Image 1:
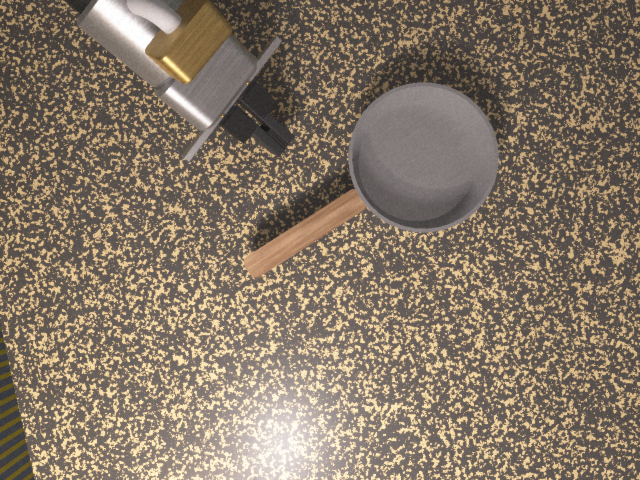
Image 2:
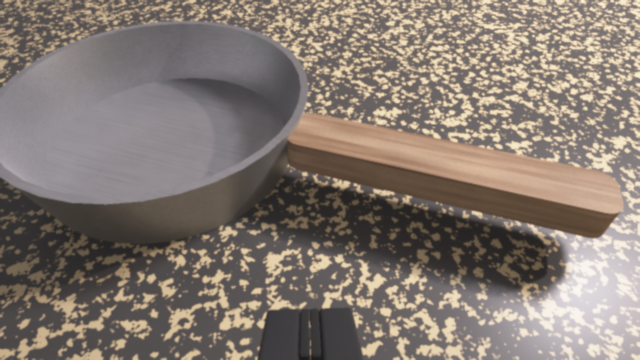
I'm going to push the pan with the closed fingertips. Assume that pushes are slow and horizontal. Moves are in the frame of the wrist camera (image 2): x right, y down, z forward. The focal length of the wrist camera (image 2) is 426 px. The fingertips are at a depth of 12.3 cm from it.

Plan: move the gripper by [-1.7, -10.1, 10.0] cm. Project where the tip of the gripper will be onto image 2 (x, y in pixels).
[281, 78]

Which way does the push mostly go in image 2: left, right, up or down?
up

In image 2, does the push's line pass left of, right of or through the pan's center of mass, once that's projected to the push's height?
Right of it

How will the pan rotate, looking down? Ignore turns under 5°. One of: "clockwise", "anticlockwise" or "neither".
anticlockwise

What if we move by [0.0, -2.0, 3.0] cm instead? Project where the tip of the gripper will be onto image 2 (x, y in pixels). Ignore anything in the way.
[312, 258]

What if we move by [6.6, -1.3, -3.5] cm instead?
[625, 349]

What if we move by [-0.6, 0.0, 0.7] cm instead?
[289, 337]

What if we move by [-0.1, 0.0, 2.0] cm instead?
[307, 323]
